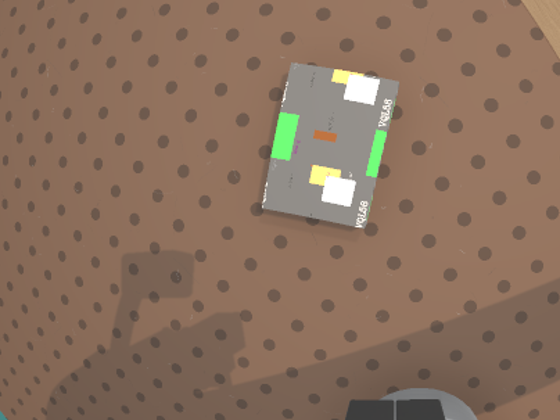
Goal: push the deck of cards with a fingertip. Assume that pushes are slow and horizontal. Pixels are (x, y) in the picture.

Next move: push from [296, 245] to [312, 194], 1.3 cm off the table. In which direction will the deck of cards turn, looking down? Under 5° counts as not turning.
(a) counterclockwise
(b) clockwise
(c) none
c
